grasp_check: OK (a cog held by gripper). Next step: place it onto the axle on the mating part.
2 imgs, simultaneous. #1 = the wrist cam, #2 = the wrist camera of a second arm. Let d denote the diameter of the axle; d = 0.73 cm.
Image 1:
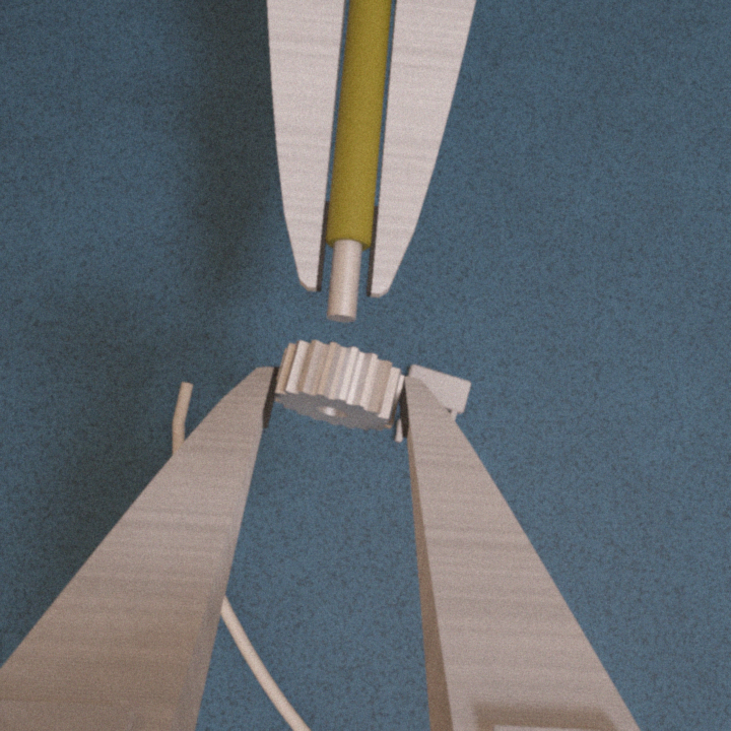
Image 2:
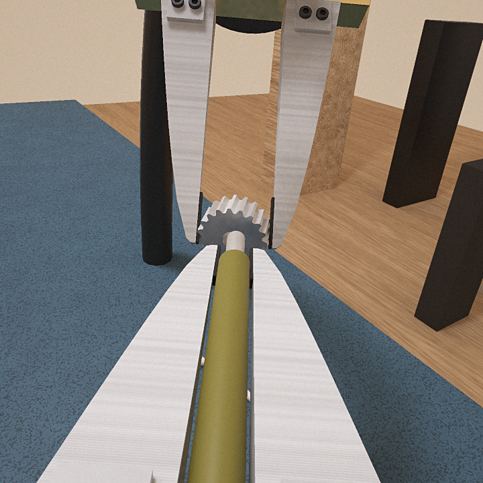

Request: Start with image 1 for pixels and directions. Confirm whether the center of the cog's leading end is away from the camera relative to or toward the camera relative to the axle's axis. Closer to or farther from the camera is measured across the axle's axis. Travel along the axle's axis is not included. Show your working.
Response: Image 1: leading end at (344, 364), axle at (341, 318)
Image 2: leading end at (231, 240), axle at (236, 238)
Let g be the gap along the axis, d the offset away from image 1's camera, and s the offset to the right in image 1
s ≈ 1.9 mm
In image 1 it looks 11.5 mm out along the axis: 0.97 g + 0.25 d = 11.5
In image 2 it looks -0.8 mm out along the axis: 0.45 g - 0.89 d = -0.8
Solving: g = 10.3 mm, d = 6.1 mm
Answer: Away

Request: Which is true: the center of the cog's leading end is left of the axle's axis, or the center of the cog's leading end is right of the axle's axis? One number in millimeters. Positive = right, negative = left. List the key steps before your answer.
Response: Leading end at (344, 364), axle at (341, 318)
Gap along the axis ≈ 10.3 mm
Pushed straight on, it lands at (348, 325)
Its miss has a component of 7.7 px right
Scale that way ≈ 3.94 px/mm
Offset = 7.7 / 3.94 = 2.0 mm
Answer: 2.0

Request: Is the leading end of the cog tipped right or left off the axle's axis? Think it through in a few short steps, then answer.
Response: Leading end at (344, 364)
10 mm back along its center line: (335, 401)
If it were straight, that would be at (341, 402)
The difference has a component of 6.2 px left
At about 3.97 px/mm, that's 6.2 / 3.97 = 1.6 mm
Its rear end leans asin(1.6 / 10) = 9° that way, so its leading end points right
Answer: Right

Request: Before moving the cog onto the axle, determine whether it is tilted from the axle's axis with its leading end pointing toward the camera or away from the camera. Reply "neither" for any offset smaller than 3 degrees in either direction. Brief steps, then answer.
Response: If it were straight, the cog would be seen about 79° from end-on
It's seen about 74° from end-on
Its rear end leans 79 - 74 = 5° toward the camera, so its leading end points away from the camera
Answer: Away

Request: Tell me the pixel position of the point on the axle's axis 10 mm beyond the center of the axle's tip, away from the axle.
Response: (337, 357)

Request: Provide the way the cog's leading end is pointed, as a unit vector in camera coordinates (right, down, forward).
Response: [0.23, -0.93, 0.29]

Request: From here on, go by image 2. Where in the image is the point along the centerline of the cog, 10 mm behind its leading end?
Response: (236, 228)

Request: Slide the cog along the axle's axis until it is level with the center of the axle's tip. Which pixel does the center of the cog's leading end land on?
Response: (230, 251)
